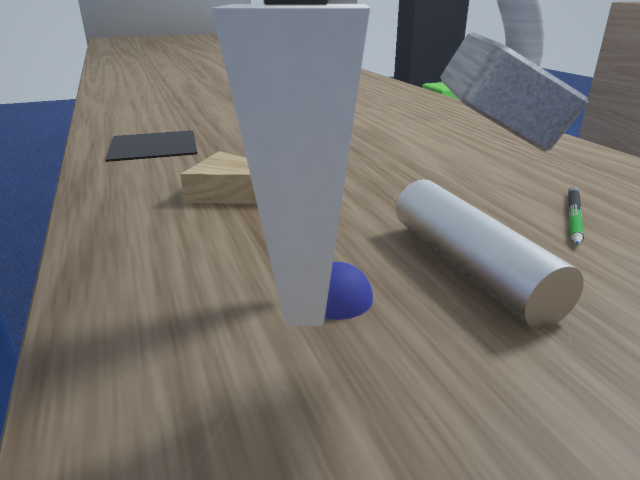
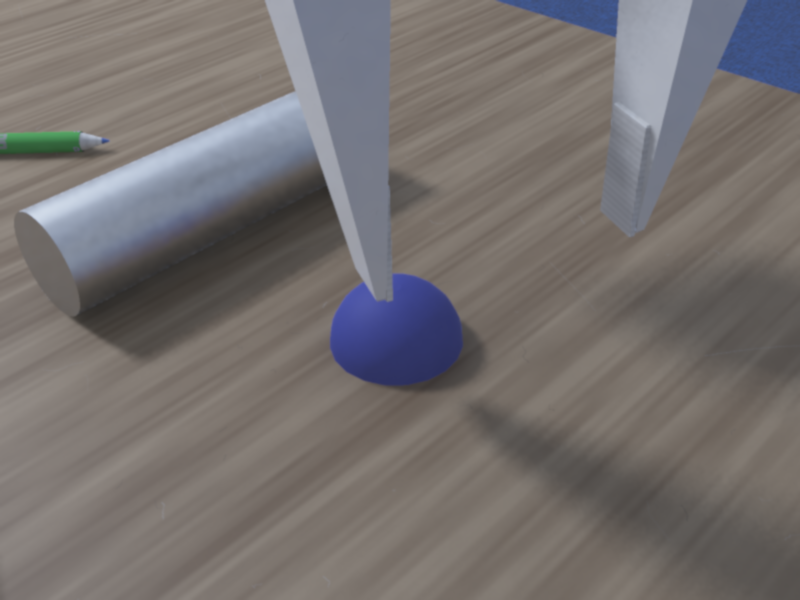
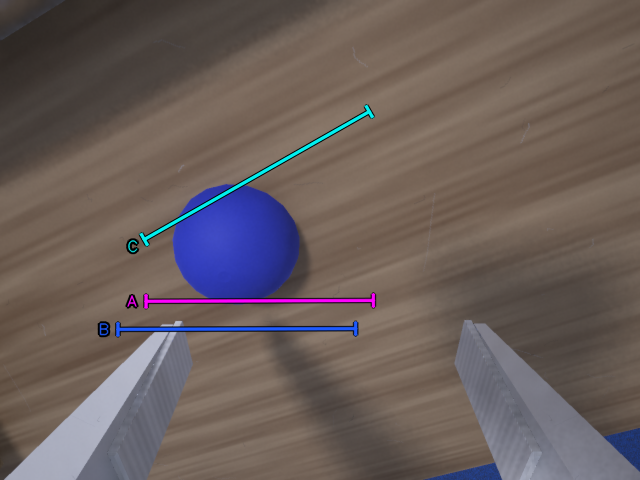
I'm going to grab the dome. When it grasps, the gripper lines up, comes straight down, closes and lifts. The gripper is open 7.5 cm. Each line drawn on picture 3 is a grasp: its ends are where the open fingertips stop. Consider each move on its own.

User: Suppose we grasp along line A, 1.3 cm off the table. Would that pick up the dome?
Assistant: No

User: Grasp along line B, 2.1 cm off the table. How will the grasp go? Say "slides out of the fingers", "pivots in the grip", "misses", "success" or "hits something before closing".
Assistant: misses
